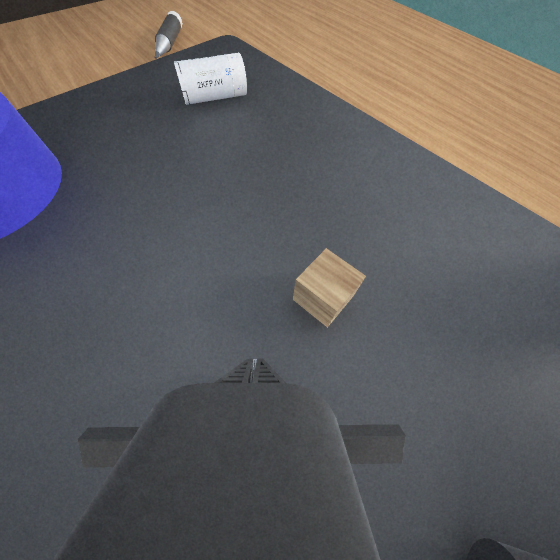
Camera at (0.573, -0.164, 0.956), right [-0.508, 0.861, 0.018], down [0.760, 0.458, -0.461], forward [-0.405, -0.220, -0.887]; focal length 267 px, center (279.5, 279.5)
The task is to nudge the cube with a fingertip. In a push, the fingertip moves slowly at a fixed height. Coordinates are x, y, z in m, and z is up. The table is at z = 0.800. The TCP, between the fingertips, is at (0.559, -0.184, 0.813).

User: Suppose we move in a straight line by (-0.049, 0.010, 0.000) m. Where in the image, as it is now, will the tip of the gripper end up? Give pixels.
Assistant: (315, 301)

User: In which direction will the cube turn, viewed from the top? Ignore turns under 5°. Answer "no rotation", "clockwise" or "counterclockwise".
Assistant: no rotation
